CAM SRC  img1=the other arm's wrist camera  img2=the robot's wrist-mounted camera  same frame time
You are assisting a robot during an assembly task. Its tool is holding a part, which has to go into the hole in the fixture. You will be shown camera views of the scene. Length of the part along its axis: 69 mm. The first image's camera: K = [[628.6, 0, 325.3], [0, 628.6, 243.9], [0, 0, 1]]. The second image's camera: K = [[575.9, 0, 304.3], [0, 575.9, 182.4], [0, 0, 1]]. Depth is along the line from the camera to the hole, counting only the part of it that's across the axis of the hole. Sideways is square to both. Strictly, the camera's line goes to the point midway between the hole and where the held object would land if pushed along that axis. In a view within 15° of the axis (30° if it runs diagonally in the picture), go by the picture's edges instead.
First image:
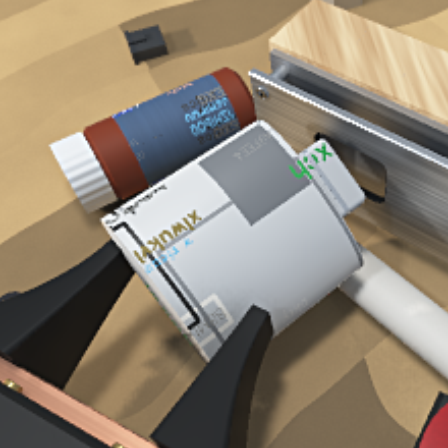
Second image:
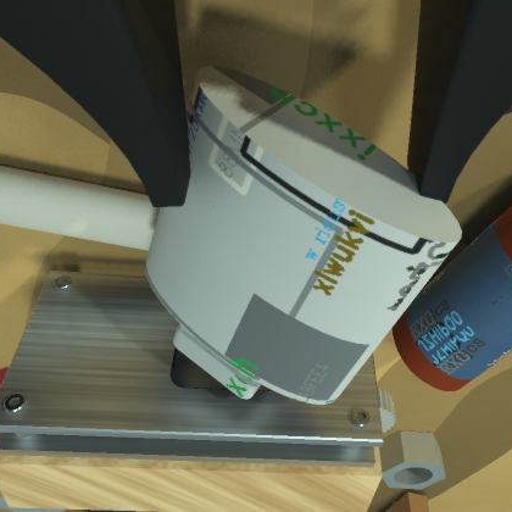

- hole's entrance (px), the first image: (349, 168)
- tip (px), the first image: (336, 175)
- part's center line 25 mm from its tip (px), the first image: (278, 216)
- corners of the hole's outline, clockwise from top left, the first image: (314, 130), (386, 165), (383, 205), (317, 171)
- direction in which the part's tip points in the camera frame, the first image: [0.74, -0.56, 0.36]
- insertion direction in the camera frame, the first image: [0.56, -0.70, 0.44]
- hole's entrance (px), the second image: (228, 351)
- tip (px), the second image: (227, 349)
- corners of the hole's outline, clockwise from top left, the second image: (182, 316), (280, 322), (278, 390), (169, 385)
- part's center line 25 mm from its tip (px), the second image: (255, 291)
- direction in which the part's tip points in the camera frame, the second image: [-0.34, 0.71, 0.61]
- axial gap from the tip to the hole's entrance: 7.8 mm
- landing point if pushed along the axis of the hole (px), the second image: (227, 366)
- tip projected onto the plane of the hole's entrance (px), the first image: (349, 160)
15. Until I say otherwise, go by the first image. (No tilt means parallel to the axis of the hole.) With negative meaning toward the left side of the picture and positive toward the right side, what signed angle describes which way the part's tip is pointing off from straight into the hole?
+12.8°
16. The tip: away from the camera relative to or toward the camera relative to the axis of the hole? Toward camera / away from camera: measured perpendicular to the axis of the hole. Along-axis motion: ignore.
toward
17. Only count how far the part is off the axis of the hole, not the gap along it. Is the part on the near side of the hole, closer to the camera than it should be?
Yes
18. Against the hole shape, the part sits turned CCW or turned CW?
CW
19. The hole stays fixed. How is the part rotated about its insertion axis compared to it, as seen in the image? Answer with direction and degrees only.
clockwise 30.7 degrees
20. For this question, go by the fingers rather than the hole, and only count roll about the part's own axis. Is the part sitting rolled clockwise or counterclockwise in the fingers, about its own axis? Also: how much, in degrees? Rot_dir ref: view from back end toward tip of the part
30.9 deg clockwise
